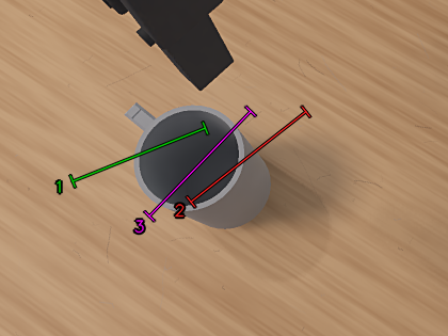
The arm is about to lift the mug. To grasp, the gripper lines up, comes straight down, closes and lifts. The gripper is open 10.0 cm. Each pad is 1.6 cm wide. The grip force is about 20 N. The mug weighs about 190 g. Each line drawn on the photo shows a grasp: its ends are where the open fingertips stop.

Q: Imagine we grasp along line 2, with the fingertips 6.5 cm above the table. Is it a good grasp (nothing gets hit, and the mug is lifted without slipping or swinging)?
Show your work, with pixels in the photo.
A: Open fingertips: (190, 201) and (305, 111)
Way in: a finger hits the mug at (186, 205).
Answer: No.
